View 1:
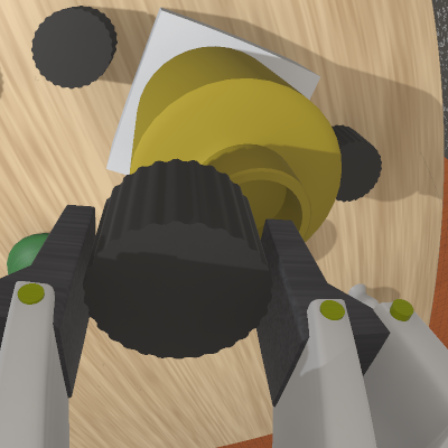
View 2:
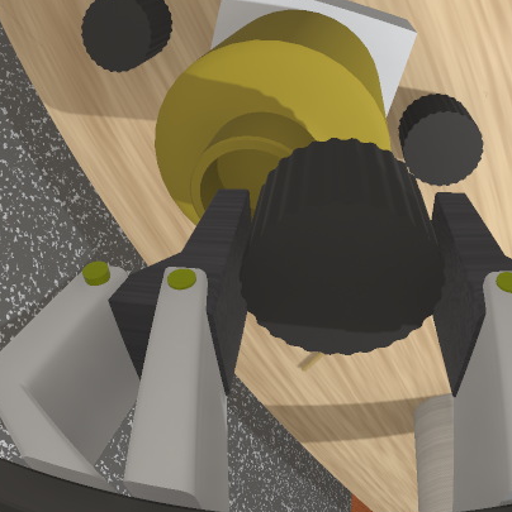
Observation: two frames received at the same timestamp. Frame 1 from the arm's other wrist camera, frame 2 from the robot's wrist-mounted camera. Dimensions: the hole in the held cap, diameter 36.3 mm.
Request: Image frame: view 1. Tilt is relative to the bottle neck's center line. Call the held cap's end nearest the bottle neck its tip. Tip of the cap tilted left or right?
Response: Right
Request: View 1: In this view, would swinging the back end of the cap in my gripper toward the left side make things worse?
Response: Yes
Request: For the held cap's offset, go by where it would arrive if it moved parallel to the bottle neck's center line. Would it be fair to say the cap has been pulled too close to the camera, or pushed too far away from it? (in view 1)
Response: pulled
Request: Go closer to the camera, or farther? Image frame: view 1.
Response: Farther.
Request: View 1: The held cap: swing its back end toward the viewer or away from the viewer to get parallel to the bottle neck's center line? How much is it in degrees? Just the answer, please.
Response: 1° away
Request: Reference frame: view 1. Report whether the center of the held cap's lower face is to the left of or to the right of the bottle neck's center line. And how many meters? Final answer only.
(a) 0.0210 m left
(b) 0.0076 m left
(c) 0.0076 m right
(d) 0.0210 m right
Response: a
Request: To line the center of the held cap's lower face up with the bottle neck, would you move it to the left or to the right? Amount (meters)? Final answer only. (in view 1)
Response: 0.0210 m right
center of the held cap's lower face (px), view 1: x=177, y=228
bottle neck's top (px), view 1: x=255, y=224
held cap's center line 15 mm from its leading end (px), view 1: x=177, y=264
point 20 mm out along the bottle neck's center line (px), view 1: x=272, y=269
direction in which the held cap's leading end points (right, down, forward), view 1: [-0.01, -0.50, 0.86]
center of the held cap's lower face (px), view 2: x=340, y=213
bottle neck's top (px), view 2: x=253, y=199
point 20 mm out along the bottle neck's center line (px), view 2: x=235, y=246
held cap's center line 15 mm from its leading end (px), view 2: x=341, y=250
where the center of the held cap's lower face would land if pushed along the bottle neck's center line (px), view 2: x=340, y=205
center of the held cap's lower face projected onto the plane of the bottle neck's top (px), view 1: x=176, y=220
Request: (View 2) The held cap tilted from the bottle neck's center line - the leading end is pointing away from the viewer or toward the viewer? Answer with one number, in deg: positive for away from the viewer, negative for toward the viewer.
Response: 1
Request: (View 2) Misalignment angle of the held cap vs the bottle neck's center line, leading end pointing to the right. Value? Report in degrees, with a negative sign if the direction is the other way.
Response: -3
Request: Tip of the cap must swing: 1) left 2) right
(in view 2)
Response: 2
